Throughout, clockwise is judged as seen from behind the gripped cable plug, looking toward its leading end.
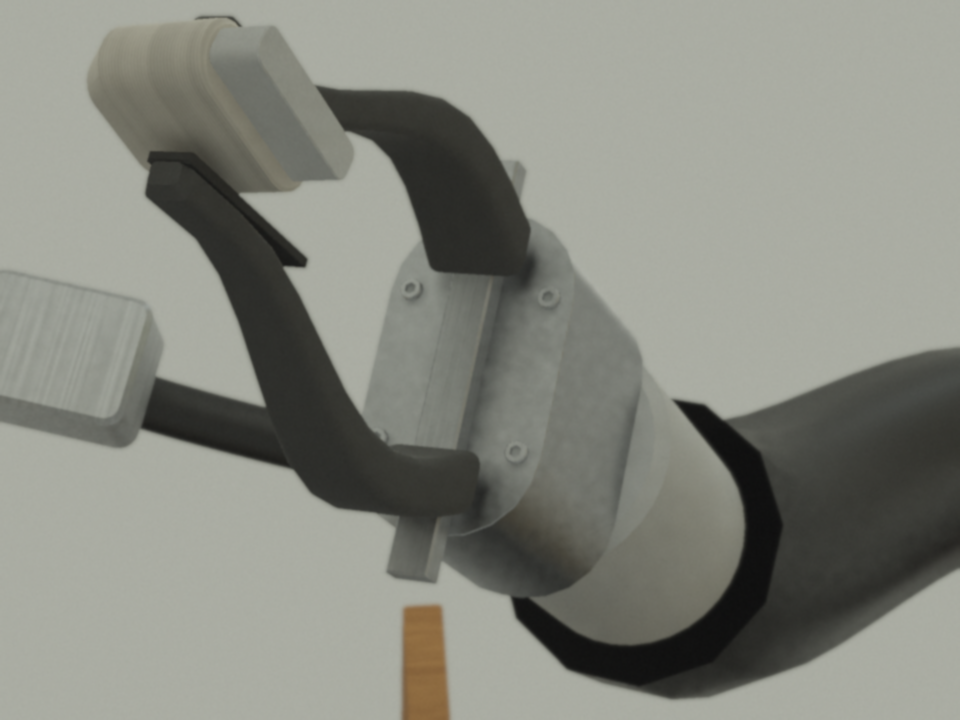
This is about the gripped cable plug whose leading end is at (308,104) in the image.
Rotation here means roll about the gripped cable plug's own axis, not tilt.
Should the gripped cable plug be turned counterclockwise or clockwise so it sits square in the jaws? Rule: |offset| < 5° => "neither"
clockwise
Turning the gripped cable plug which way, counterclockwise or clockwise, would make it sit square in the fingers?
clockwise
